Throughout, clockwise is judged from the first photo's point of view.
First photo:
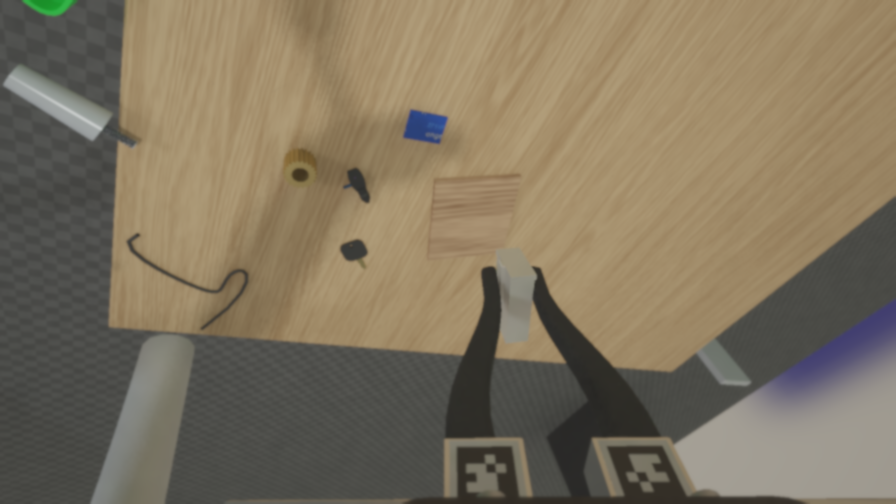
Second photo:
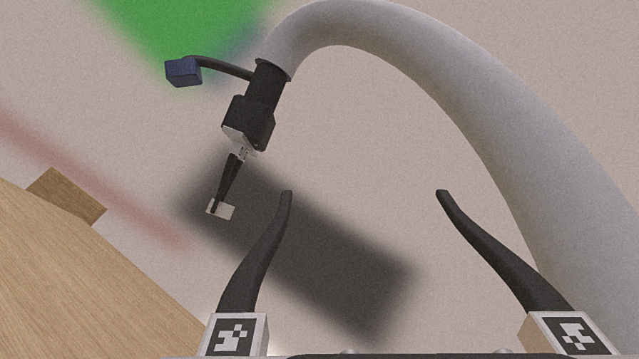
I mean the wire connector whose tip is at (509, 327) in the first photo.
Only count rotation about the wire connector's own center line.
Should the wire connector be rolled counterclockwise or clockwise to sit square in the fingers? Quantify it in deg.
Clockwise, 9°

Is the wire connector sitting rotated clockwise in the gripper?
No

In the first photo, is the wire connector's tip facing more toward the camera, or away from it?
Away
